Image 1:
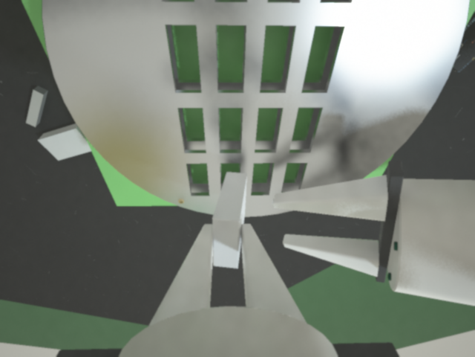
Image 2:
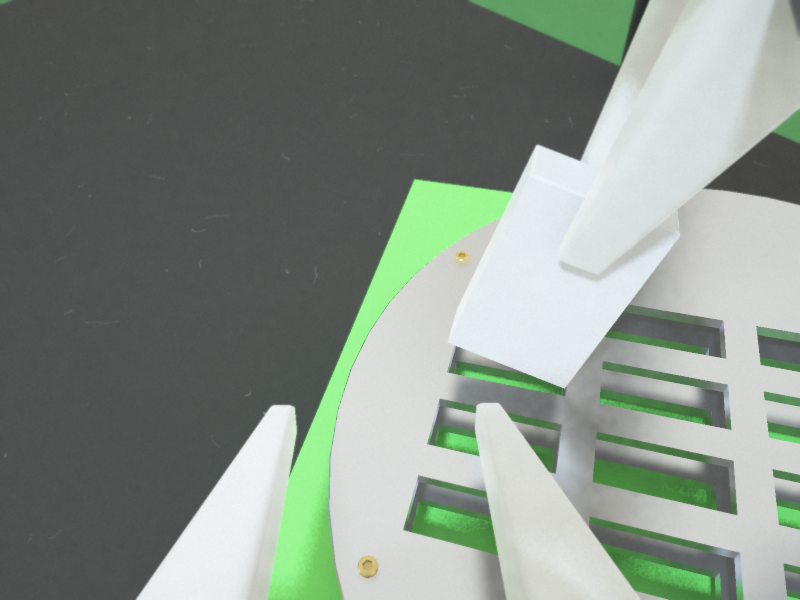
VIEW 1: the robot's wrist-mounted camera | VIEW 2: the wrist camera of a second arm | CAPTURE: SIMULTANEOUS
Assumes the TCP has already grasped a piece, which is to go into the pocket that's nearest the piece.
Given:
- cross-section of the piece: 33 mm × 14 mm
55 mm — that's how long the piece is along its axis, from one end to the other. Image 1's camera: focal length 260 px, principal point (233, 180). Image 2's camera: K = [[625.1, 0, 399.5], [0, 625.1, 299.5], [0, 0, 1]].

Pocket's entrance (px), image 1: (230, 180)
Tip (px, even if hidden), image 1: (236, 193)
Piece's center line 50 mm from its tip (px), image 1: (226, 239)
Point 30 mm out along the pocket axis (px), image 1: (230, 211)
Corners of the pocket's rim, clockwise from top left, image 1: (219, 163), (240, 163), (239, 195), (220, 195)
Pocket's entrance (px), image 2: (509, 363)
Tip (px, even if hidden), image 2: (508, 348)
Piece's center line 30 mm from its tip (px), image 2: (556, 269)
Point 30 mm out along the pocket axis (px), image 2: (519, 294)
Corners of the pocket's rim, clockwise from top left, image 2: (457, 333), (571, 355), (565, 396), (446, 372)
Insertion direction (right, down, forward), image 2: [0.05, 0.66, 0.75]
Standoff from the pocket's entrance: 12.5 mm
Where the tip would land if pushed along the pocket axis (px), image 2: (505, 374)
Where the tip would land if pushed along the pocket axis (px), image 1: (235, 180)
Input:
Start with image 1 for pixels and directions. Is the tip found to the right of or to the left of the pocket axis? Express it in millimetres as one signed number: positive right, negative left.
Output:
+4.1
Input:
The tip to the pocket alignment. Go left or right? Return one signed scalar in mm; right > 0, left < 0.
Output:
-4.1
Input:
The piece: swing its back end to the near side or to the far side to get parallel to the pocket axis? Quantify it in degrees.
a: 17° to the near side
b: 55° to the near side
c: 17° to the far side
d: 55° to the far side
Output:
c
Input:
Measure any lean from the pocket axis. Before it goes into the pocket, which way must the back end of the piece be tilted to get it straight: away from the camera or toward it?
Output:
The back end must be tilted 17° away from the camera.
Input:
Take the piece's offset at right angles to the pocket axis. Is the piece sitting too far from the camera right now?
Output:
Yes
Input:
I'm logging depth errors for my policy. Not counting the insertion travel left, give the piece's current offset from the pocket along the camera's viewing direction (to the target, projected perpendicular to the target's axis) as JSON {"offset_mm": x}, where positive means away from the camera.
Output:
{"offset_mm": 0.7}
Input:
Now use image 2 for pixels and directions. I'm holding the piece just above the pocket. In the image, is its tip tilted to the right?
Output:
No
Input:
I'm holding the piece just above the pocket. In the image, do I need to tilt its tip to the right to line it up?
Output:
Yes
